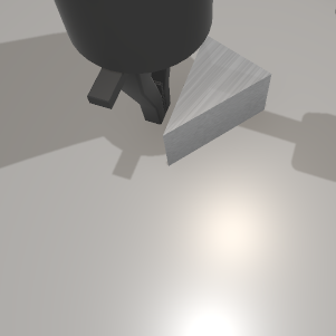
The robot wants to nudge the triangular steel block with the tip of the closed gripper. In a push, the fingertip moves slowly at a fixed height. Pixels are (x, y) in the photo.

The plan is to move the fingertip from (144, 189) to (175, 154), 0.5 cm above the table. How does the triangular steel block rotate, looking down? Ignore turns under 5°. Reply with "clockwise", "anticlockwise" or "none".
none
